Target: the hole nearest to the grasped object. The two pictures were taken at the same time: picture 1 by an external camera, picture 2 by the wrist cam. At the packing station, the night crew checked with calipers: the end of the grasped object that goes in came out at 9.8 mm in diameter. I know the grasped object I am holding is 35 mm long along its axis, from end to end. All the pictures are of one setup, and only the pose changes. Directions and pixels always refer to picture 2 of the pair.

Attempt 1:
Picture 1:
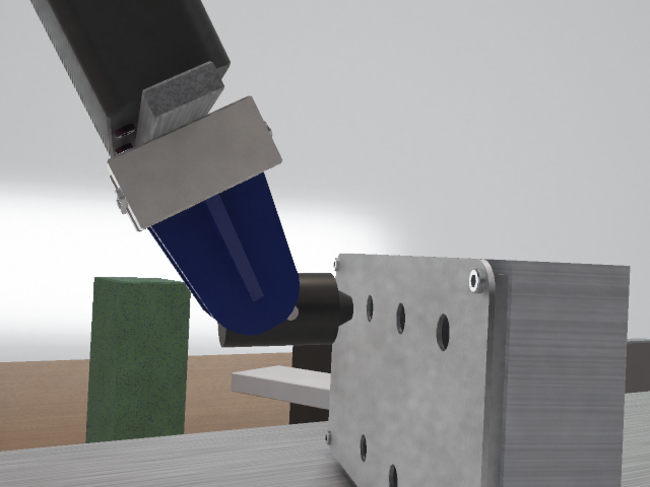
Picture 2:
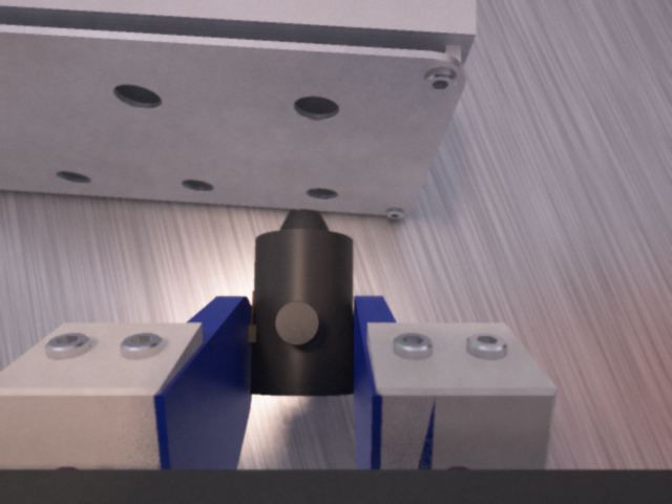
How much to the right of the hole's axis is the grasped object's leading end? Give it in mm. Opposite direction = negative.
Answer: -0.5

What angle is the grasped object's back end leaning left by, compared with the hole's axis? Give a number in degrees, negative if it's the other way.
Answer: -4

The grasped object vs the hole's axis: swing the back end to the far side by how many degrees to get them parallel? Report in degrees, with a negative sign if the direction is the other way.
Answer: -2

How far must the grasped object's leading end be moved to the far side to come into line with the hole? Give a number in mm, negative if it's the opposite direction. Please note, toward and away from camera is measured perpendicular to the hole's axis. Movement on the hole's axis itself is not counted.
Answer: 6.0

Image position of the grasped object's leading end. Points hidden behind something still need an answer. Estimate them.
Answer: [304, 213]

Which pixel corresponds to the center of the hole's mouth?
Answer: [316, 109]

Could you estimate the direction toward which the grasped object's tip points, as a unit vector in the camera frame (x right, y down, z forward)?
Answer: [0.00, -0.98, 0.21]

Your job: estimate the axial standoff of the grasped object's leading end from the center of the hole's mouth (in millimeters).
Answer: 26.9 mm

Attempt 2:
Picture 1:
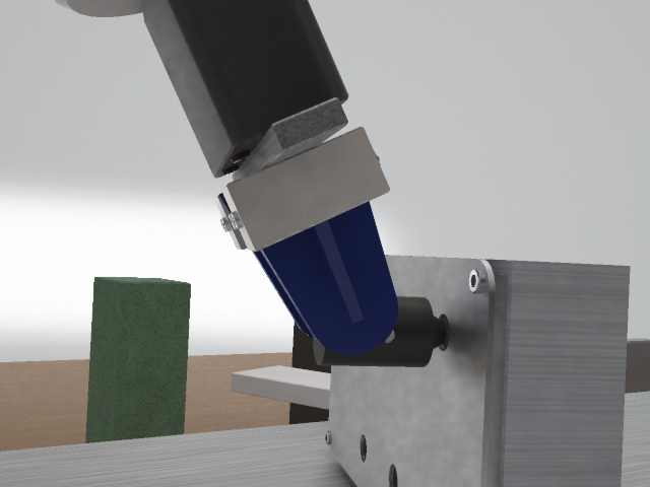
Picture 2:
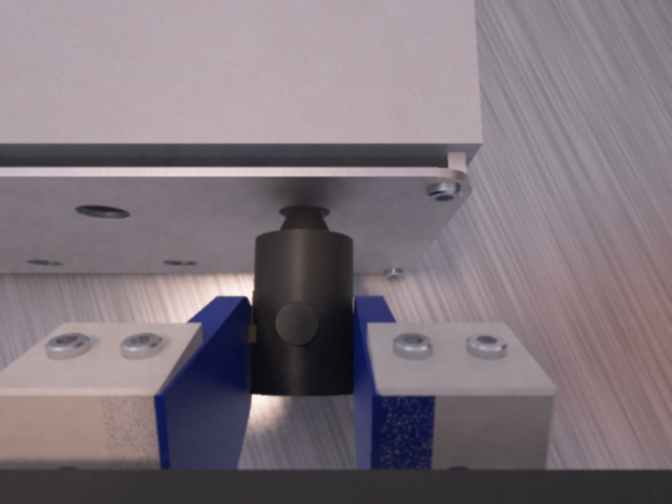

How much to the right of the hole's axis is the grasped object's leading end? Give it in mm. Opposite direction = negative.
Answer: 0.0

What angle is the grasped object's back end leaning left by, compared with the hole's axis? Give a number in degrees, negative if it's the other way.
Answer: 0

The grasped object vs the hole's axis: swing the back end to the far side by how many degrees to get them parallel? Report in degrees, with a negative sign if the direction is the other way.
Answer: 0

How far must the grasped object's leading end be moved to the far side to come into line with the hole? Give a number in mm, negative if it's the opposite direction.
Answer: 0.0

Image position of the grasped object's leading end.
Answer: [304, 213]

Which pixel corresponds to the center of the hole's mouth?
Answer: [304, 213]

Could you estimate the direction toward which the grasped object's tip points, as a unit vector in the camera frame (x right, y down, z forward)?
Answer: [0.00, -0.98, 0.21]

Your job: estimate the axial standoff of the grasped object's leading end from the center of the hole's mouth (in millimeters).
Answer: 0.2 mm

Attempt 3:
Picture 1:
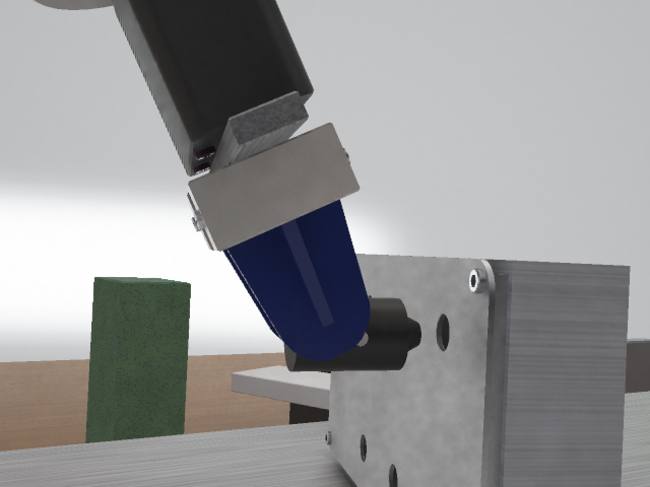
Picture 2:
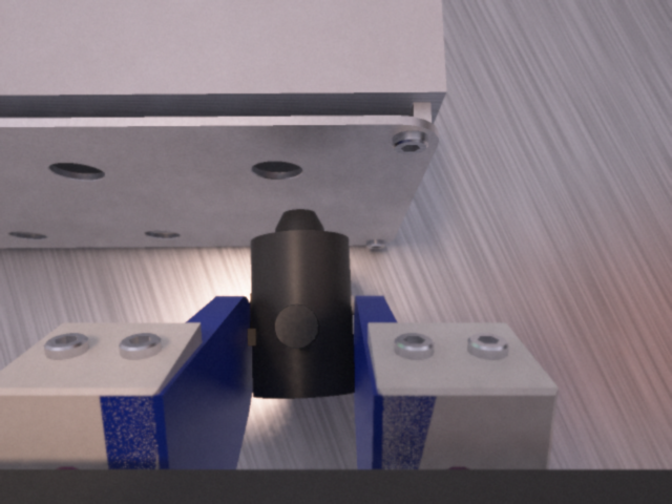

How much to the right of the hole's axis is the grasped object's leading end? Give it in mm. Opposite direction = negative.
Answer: 4.5

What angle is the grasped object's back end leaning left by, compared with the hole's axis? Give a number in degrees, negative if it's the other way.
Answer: -2

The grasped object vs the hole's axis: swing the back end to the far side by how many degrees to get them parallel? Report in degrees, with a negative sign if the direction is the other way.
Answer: -1

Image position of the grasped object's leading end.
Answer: [299, 213]

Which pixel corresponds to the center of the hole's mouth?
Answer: [277, 170]

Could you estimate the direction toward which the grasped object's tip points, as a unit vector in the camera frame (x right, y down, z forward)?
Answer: [-0.04, -0.98, 0.18]

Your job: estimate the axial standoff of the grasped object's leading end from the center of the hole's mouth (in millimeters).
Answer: 9.0 mm

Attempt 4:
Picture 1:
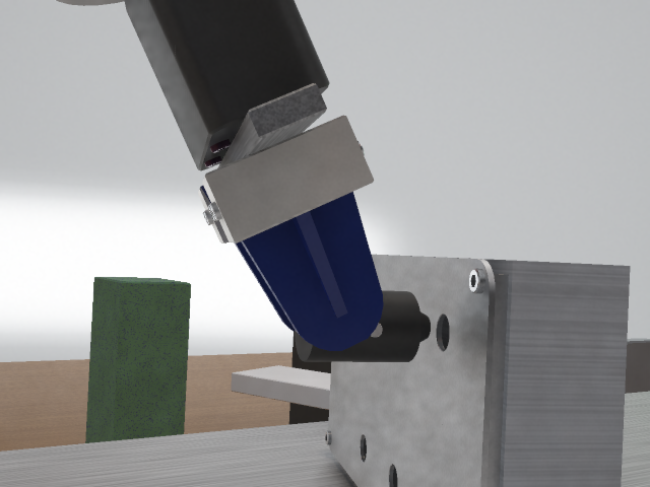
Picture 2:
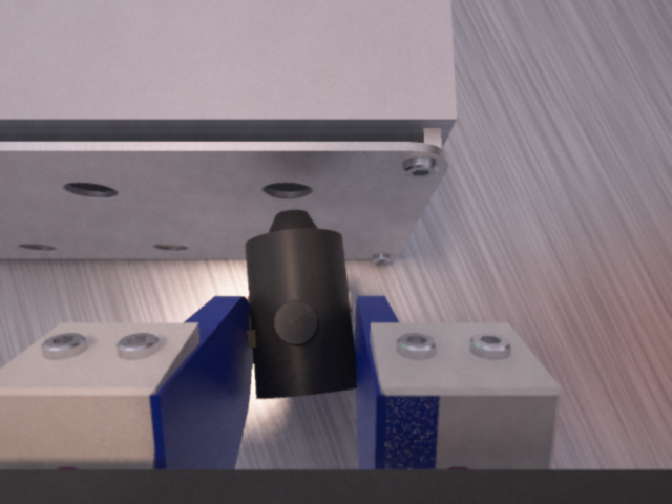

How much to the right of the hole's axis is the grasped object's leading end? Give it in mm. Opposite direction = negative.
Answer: 0.9

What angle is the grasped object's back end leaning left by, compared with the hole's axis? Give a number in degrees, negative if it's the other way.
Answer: -6

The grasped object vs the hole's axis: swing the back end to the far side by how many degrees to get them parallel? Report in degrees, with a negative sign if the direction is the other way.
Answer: 1

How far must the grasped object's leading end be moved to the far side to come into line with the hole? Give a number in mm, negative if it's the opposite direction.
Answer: 1.6

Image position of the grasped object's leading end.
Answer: [291, 214]

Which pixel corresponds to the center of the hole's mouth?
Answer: [287, 191]

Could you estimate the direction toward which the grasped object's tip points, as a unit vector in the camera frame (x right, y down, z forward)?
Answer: [-0.11, -0.97, 0.21]

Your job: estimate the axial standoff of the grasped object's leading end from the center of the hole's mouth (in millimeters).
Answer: 5.4 mm
